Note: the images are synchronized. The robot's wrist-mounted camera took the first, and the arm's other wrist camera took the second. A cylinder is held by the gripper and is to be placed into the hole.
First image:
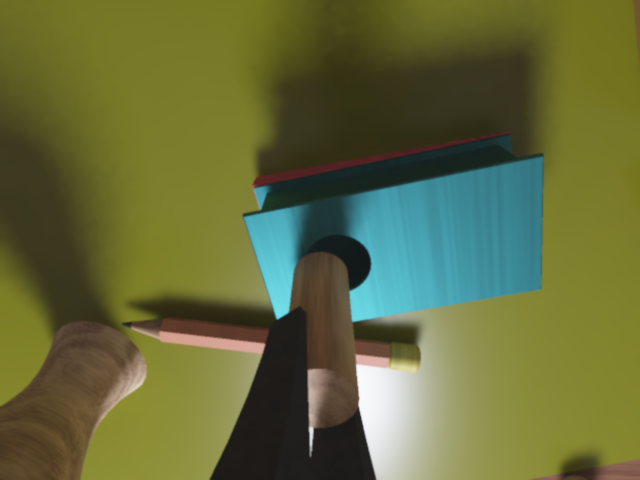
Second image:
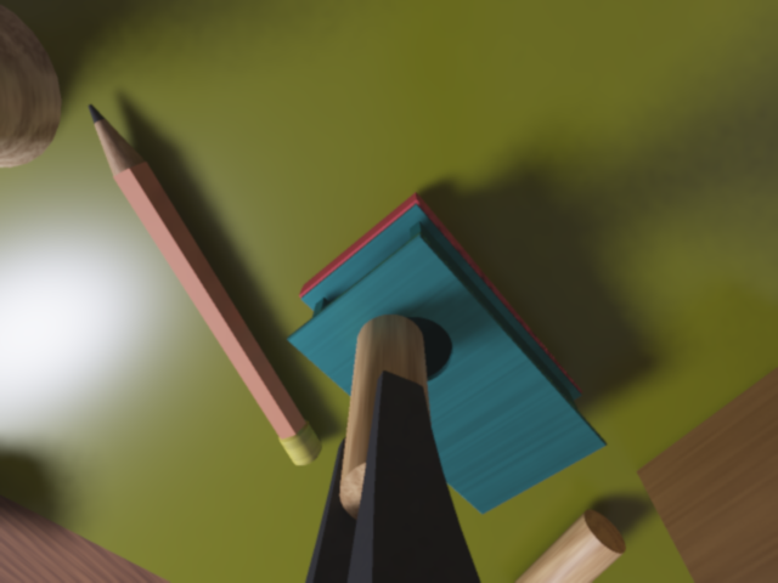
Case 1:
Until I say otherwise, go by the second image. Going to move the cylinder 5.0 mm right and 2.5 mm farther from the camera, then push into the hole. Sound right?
Yes. It's already straight, so go ahead.
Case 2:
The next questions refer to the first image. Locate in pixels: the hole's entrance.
(337, 265)
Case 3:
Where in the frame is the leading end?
(320, 276)
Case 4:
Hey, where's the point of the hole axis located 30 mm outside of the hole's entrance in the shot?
(341, 338)
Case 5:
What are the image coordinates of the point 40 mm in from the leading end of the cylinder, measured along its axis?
(319, 388)
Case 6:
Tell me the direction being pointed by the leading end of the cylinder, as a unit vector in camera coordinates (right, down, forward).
[0.01, -0.45, 0.89]
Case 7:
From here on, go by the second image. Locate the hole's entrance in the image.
(412, 351)
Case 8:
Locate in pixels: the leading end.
(390, 343)
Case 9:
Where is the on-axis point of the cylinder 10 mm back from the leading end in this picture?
(390, 369)
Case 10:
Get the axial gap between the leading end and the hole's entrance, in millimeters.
0.2 mm
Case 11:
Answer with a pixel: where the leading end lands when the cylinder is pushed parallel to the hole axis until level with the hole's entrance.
(390, 342)
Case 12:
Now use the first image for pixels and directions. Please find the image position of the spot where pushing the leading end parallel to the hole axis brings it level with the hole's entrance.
(320, 275)
